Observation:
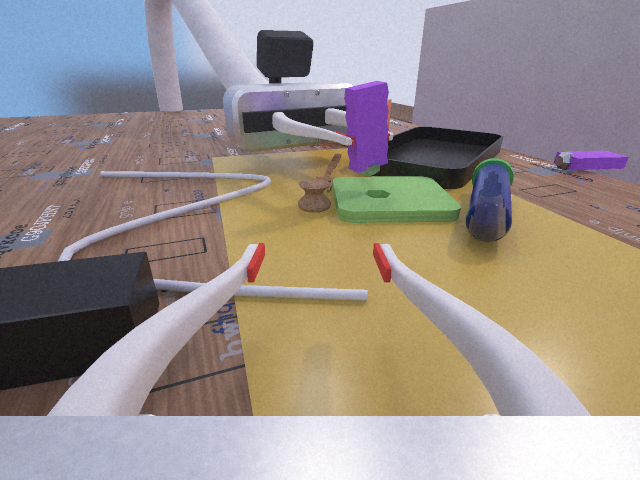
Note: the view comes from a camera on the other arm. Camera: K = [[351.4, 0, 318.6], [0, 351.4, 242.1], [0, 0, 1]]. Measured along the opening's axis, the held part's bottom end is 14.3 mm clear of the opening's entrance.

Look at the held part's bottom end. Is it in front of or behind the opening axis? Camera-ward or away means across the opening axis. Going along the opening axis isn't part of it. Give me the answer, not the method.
Behind

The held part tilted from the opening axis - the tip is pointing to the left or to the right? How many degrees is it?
Right, 5.0°

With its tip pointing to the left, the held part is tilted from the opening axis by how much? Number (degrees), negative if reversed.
-5.0

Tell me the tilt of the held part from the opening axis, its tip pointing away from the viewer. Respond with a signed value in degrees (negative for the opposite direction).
+7.9

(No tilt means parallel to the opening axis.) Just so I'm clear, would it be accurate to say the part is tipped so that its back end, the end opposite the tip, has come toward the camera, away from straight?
Yes
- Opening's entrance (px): (377, 193)
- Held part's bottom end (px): (368, 173)
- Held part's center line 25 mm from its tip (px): (367, 143)
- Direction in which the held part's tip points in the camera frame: [0.10, 0.82, 0.57]
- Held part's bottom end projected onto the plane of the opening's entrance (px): (367, 189)
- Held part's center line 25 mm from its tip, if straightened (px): (370, 141)
